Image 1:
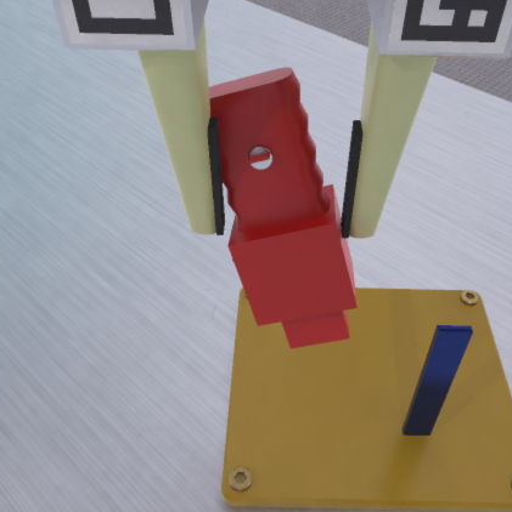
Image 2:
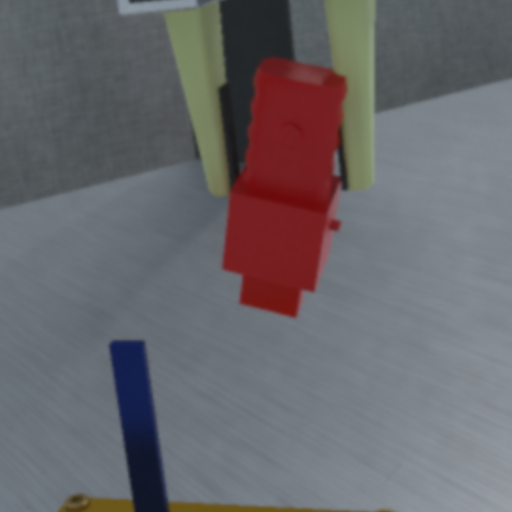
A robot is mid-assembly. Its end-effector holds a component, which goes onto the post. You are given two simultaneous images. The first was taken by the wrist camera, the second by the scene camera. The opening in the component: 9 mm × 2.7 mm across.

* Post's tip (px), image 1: (455, 327)
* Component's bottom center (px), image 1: (319, 334)
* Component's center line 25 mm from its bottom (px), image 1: (291, 241)
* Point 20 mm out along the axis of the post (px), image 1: (476, 270)
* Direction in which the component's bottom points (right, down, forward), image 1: [0.26, 0.83, 0.49]
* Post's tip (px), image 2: (126, 341)
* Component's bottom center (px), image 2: (271, 303)
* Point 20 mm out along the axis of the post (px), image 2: (114, 258)
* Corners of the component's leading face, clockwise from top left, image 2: (246, 287), (303, 301), (296, 319), (238, 304)
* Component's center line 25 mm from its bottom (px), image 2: (283, 210)
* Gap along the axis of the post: 6.0 mm
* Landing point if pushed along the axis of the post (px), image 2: (274, 327)
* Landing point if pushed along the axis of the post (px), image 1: (318, 349)
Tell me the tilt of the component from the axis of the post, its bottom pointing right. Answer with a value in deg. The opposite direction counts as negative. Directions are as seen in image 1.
+20
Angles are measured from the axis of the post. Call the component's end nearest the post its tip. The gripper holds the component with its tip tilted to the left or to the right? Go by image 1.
The tip is tilted to the right.
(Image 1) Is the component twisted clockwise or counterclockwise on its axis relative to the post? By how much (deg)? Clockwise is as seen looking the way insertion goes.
0 deg
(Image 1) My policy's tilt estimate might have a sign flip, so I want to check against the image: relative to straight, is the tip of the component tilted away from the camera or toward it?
The tip is tilted toward the camera.
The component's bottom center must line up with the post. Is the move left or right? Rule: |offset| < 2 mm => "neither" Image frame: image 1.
Right
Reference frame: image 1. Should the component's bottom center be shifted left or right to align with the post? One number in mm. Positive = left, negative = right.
-29.6
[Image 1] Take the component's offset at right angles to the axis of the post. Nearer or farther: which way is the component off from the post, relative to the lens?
Nearer
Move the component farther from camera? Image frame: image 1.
Yes
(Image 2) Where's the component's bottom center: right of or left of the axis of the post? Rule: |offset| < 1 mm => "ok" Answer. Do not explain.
Right
